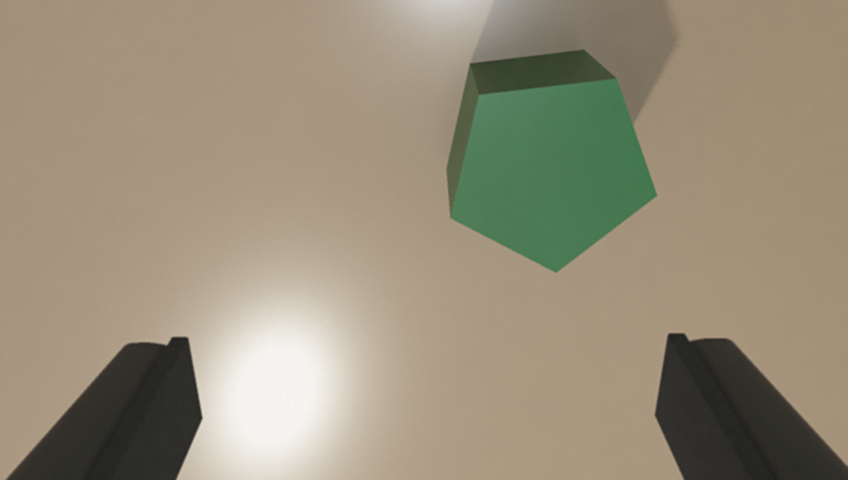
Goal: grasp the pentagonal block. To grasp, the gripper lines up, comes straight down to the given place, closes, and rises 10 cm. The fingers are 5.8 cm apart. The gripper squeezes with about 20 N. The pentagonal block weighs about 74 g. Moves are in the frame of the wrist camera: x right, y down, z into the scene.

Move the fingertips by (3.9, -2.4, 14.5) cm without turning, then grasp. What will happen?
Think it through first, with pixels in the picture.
Open fingertips: (456, 218) and (632, 216)
Their height above the table: 0.2 cm
Way in: clear.
The fingers overlap it by 3.8 cm from their tips.
They only catch its edge, so the first finger pushes it aside.
Answer: A finger catches its edge, and pushes it aside.

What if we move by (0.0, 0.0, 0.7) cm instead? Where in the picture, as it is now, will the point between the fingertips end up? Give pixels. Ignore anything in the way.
(427, 365)

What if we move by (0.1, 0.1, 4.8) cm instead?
(429, 334)
